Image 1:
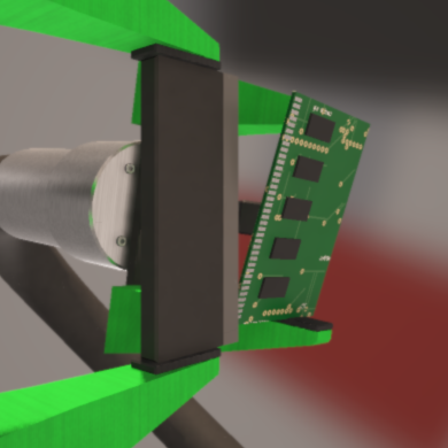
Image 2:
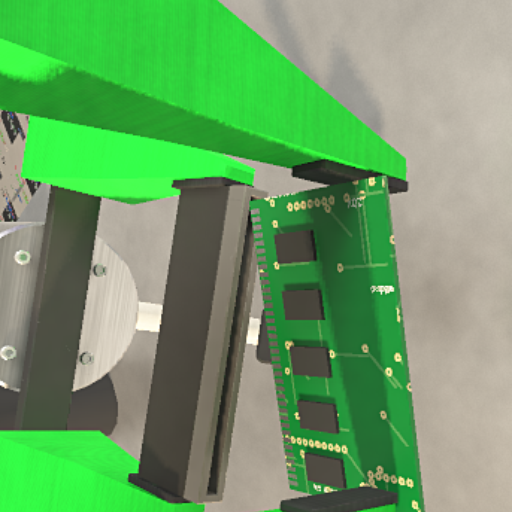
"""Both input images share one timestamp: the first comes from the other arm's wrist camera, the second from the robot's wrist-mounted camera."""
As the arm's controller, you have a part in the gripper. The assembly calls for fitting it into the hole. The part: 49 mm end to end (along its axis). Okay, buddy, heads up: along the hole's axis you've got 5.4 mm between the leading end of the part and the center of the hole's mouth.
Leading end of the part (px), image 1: [260, 210]
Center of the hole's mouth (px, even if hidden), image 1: [230, 209]
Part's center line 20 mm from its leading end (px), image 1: [296, 215]
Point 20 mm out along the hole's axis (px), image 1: [270, 209]
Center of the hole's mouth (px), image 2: [234, 345]
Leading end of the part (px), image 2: [272, 348]
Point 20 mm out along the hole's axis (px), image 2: [281, 355]
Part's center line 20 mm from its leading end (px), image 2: [320, 351]
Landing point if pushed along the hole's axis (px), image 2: [259, 346]
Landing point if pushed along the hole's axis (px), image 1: [249, 210]
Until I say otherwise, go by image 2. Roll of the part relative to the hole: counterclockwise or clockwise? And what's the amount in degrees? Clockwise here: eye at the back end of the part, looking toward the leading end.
16 degrees counterclockwise
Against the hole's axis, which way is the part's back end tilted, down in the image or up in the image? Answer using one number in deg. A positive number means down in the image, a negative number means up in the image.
-5
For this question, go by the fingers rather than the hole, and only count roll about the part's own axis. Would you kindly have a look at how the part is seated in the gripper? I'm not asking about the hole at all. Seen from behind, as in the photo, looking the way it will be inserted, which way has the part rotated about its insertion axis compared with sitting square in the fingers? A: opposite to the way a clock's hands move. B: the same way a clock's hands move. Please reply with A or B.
A
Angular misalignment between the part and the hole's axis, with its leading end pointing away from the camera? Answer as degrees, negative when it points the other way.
+2
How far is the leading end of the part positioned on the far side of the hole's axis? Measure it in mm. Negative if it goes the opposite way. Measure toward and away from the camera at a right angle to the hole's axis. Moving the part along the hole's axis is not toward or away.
+7.8
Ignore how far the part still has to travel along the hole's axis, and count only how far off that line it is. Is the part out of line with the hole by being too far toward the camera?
No
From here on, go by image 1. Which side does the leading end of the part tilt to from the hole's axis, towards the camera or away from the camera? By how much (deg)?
1 degree towards
